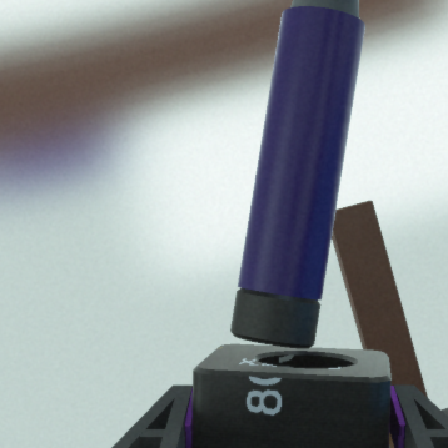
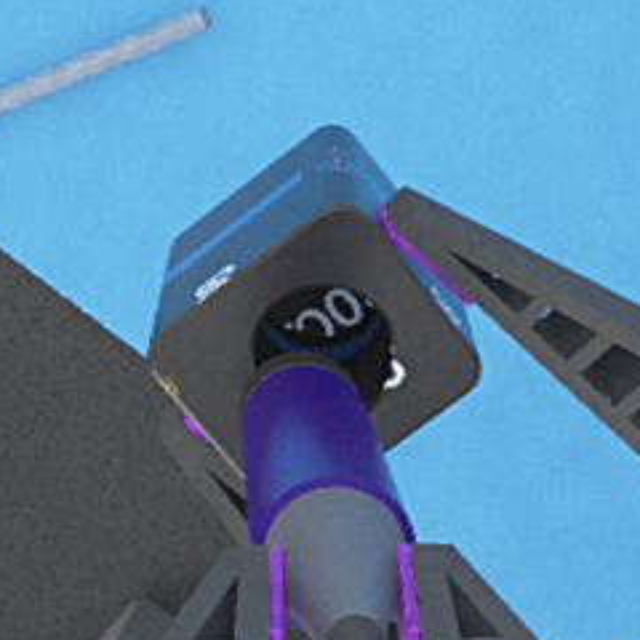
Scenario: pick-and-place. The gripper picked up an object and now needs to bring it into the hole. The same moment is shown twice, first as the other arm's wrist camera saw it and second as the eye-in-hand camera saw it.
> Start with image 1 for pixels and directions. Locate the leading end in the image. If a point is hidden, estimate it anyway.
(271, 342)
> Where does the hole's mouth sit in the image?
(306, 359)
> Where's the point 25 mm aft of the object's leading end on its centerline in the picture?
(289, 231)
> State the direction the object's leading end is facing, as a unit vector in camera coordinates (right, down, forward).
[-0.16, 0.99, -0.02]
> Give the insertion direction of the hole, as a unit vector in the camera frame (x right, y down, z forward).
[-0.03, 1.00, 0.05]
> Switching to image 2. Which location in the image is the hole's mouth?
(323, 355)
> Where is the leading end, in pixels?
(300, 411)
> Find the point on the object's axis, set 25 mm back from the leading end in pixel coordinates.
(309, 451)
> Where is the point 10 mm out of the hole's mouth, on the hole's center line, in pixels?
(325, 378)
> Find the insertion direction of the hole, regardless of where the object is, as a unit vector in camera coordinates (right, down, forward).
[0.01, -0.27, 0.96]
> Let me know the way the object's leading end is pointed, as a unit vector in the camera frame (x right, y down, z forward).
[-0.04, -0.13, 0.99]
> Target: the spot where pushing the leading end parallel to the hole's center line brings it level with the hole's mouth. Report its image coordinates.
(299, 401)
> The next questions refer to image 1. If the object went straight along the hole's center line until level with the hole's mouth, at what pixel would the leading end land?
(271, 360)
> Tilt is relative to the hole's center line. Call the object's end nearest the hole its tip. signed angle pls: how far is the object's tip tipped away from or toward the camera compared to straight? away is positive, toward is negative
-4°
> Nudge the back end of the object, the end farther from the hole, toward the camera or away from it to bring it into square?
Toward the camera
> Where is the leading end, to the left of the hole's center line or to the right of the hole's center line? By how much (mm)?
left, 8 mm
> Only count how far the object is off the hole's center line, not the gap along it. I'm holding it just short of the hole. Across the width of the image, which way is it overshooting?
To the left.
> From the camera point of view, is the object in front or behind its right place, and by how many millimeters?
In front, 3 mm
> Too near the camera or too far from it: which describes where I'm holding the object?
Too near the camera.
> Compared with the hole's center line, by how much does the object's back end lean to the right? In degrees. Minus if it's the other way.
+7
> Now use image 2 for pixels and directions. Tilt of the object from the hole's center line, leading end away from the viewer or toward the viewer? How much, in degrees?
away, 8°
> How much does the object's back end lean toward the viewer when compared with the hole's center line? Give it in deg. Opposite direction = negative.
+8
